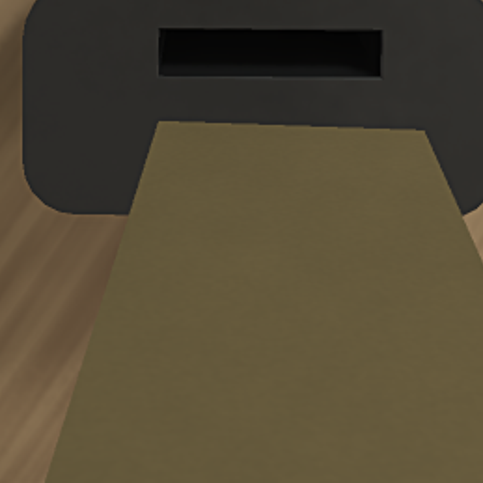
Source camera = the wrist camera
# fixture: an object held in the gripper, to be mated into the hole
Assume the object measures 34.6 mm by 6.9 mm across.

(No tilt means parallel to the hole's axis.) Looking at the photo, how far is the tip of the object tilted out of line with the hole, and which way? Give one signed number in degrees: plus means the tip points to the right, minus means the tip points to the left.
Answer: 3°
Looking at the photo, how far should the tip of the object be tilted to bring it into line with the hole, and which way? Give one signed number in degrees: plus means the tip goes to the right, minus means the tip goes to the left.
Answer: -3°
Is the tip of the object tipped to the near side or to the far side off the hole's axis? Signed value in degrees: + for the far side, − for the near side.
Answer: 1
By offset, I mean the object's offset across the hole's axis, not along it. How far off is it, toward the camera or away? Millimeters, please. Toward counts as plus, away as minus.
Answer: -4.8 mm
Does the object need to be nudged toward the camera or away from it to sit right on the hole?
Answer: Toward it
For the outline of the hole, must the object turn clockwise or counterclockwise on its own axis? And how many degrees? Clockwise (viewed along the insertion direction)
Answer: 1° counterclockwise
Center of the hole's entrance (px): (269, 53)
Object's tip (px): (289, 151)
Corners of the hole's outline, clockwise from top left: (158, 29), (381, 31), (381, 78), (158, 76)
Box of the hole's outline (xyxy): [158, 29, 381, 78]
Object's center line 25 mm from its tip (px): (294, 228)
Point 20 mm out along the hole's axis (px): (277, 91)
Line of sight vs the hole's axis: 15°
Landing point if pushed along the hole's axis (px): (275, 83)
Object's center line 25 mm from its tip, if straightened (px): (306, 231)
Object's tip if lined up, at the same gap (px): (282, 115)
